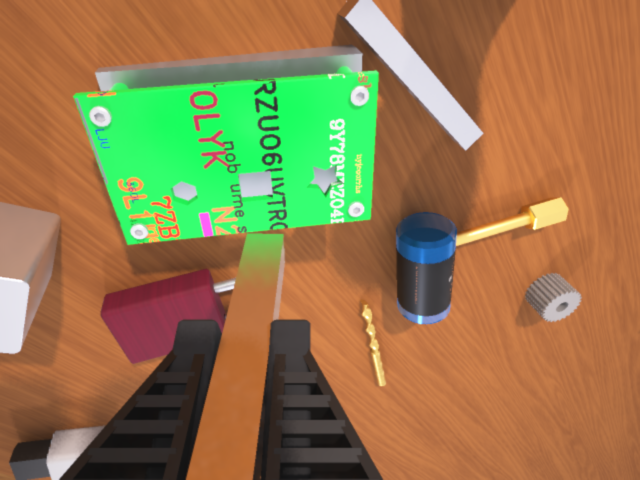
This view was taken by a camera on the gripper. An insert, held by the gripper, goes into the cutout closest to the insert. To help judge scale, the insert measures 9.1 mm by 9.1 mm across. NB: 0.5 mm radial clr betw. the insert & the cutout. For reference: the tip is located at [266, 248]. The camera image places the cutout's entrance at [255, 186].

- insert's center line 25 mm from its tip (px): [253, 322]
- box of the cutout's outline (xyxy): [237, 170, 273, 202]
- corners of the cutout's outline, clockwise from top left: [237, 174], [270, 170], [273, 199], [241, 202]
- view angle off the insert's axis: 38 degrees
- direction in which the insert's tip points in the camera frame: [0.02, -0.58, 0.81]
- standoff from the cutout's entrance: 3.09 cm
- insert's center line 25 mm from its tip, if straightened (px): [271, 321]
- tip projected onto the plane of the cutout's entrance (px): [262, 188]
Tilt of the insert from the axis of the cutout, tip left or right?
right
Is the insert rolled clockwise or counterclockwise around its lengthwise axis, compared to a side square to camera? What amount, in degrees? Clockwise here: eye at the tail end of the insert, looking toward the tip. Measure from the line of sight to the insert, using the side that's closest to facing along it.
11 degrees counterclockwise
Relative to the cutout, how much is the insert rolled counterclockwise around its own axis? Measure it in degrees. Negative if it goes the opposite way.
-2
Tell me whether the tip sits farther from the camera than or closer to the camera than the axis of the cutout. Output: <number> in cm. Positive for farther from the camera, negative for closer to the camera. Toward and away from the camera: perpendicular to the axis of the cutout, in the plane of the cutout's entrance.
0.08
